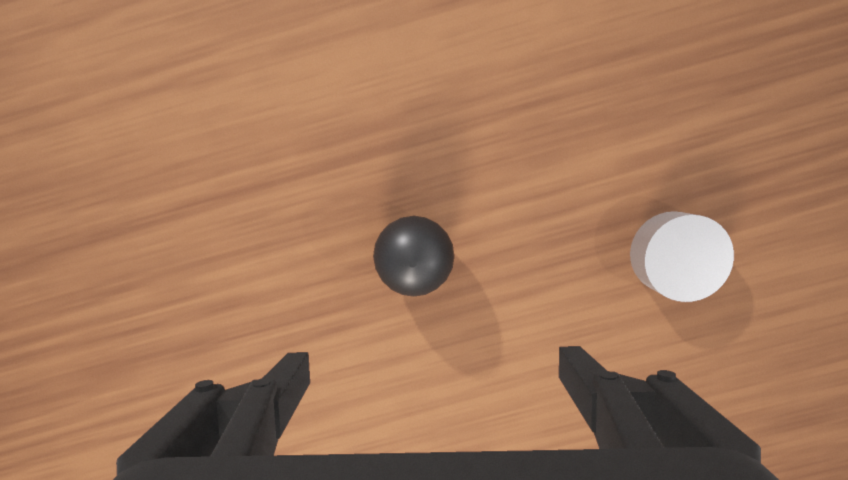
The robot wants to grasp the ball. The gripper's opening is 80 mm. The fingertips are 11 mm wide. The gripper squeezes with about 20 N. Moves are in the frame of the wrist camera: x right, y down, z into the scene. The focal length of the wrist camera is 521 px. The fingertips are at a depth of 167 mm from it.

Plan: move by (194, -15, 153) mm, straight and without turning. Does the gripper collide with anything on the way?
Yes.
